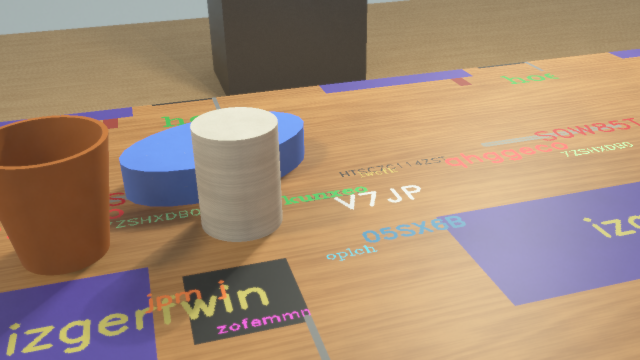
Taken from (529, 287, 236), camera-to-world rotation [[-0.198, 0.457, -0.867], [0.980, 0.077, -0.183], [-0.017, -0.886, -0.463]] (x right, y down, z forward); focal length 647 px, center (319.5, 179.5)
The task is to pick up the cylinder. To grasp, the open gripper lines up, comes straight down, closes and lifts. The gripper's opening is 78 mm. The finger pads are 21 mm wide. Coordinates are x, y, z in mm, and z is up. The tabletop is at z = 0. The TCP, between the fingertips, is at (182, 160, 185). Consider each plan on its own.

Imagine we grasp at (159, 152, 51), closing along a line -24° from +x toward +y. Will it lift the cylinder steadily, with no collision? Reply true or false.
true

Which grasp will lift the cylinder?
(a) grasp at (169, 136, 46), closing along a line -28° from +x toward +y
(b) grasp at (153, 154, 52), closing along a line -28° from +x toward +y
(b)

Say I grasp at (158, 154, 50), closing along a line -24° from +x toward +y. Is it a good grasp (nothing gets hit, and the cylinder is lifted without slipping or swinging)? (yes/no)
yes

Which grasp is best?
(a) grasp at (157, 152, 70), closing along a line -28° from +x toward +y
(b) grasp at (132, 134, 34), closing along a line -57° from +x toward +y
(a)

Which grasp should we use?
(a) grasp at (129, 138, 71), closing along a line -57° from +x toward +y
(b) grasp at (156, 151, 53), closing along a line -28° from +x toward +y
(b)

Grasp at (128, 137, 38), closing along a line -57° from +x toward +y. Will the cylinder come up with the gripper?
No.

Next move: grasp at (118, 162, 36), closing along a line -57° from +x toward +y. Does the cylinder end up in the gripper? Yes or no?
No

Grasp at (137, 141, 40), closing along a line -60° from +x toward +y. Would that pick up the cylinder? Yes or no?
Yes
